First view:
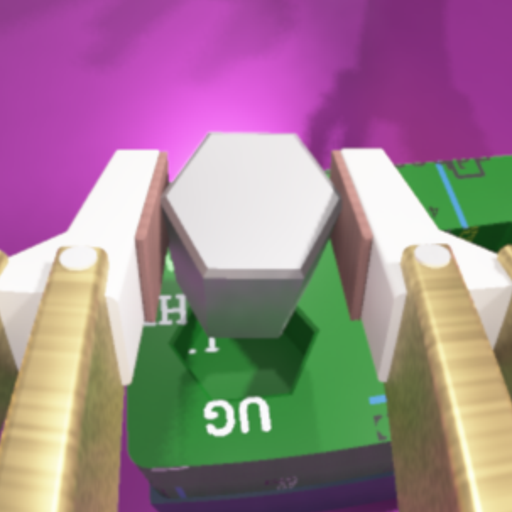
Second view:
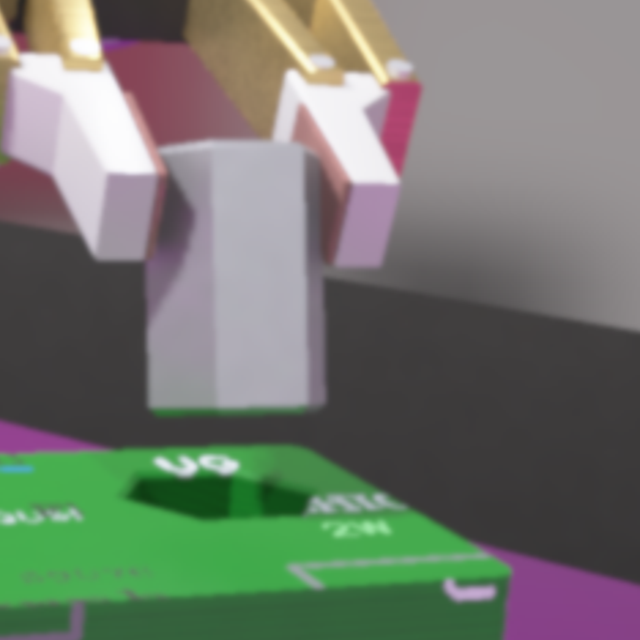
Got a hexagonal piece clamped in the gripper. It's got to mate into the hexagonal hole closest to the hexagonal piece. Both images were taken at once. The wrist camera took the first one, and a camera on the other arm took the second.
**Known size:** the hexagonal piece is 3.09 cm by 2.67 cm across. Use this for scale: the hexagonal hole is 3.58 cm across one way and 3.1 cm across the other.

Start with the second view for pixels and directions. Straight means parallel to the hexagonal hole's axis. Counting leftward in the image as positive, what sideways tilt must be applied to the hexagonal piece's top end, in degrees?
-5°

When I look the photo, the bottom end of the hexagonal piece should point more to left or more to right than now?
left

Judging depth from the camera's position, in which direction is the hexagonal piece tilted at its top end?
Away from the camera's position

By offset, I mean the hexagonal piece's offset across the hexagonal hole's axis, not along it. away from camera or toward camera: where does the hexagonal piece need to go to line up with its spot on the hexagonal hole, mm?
away from camera, 6.2 mm

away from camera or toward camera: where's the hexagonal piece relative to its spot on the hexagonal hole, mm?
toward camera, 6.2 mm

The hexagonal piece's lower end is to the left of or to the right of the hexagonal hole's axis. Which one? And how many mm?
Right, 2.5 mm

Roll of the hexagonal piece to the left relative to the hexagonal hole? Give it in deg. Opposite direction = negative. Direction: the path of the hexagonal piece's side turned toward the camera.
6
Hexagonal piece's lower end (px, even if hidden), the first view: (243, 283)
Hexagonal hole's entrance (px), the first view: (244, 337)
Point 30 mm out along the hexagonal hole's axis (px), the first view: (246, 275)
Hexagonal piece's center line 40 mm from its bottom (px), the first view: (252, 207)
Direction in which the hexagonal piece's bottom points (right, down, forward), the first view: [-0.03, 0.52, 0.85]
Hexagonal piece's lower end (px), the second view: (238, 412)
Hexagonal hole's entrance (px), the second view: (219, 492)
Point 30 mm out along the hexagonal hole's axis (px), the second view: (230, 321)
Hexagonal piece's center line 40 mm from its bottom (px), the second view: (233, 172)
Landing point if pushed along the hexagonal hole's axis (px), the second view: (232, 503)
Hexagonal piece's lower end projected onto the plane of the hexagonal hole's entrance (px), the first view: (242, 314)
